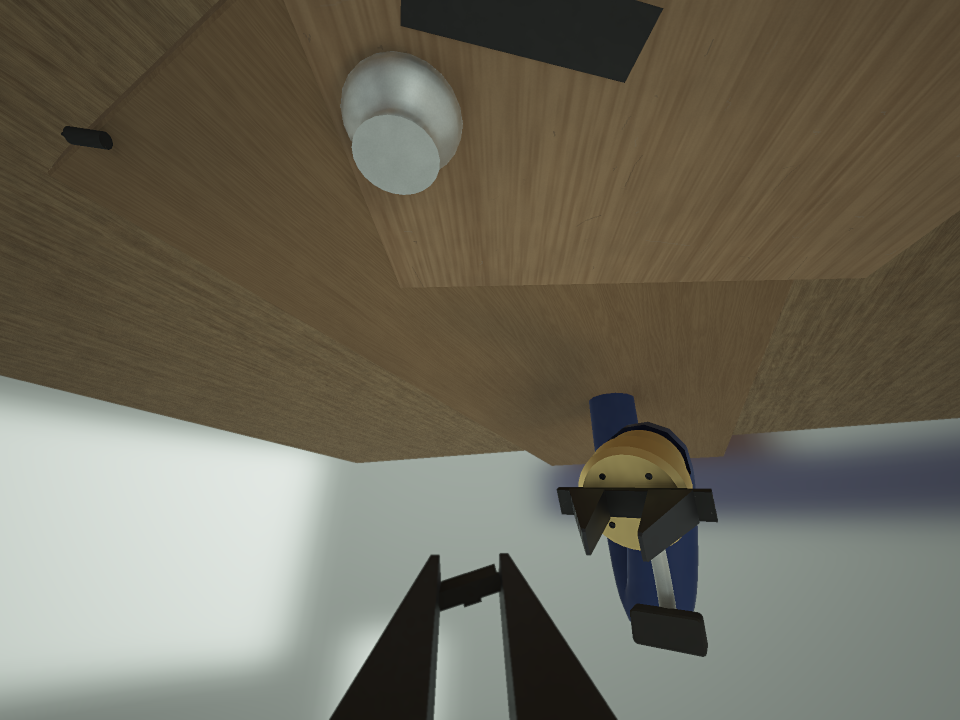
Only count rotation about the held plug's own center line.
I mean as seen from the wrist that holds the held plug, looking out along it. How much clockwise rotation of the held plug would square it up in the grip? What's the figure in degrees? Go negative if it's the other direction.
16
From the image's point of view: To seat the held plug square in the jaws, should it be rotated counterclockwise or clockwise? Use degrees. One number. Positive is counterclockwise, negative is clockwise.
-16
